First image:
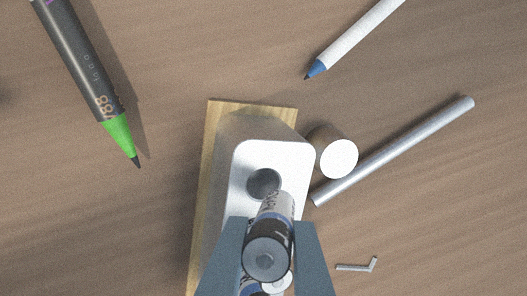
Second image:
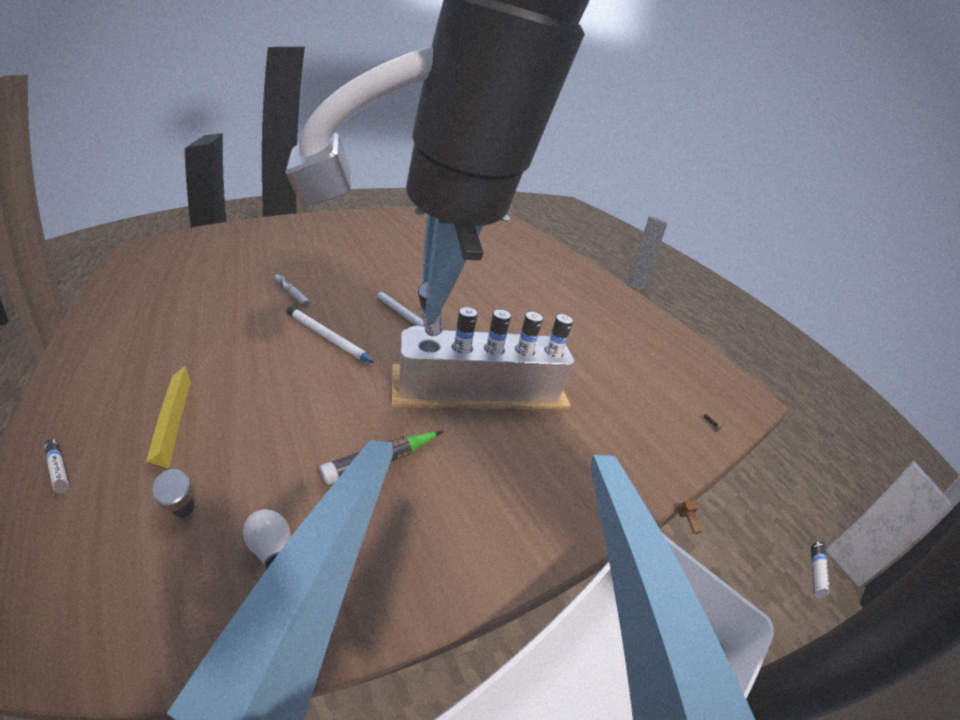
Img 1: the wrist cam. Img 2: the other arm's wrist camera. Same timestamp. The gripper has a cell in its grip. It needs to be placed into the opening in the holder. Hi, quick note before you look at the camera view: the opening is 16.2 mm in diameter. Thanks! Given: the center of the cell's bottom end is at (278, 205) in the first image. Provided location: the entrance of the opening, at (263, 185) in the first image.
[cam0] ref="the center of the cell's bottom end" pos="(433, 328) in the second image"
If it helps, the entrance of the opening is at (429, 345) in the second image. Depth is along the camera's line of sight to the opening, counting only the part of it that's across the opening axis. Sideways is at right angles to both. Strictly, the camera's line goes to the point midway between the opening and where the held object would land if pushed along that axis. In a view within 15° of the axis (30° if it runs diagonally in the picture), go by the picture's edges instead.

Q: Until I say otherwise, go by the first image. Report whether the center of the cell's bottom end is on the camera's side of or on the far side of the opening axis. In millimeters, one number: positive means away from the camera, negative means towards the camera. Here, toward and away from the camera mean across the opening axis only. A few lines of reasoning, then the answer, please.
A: The first image: tip at (278, 205), opening at (263, 185)
The second image: tip at (433, 328), opening at (429, 345)
Let g be the gap along the axis, d the offset away from the first image's camera, and s the offset to the right in the first image
s ≈ 0.7 mm
In the first image it looks 10.6 mm out along the axis: 0.55 g + 0.83 d = 10.6
In the second image it looks 13.2 mm out along the axis: 0.82 g + 0.4 d + 0.4 s = 13.2
Solving: g = 14.1 mm, d = 3.4 mm
=> 3.4

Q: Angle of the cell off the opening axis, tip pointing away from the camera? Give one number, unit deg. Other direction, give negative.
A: 26

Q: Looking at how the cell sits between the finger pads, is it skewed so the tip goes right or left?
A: right

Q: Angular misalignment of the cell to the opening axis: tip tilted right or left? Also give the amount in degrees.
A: right, 13 degrees
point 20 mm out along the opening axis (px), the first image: (278, 208)
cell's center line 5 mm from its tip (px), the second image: (433, 325)
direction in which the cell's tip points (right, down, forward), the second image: [-0.03, 0.44, 0.90]
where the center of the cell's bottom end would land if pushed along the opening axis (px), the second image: (432, 344)
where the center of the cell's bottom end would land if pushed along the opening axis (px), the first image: (268, 189)

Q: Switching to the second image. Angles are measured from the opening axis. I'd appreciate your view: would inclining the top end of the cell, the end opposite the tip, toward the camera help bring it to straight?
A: No

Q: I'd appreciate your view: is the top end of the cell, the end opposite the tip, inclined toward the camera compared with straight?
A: Yes
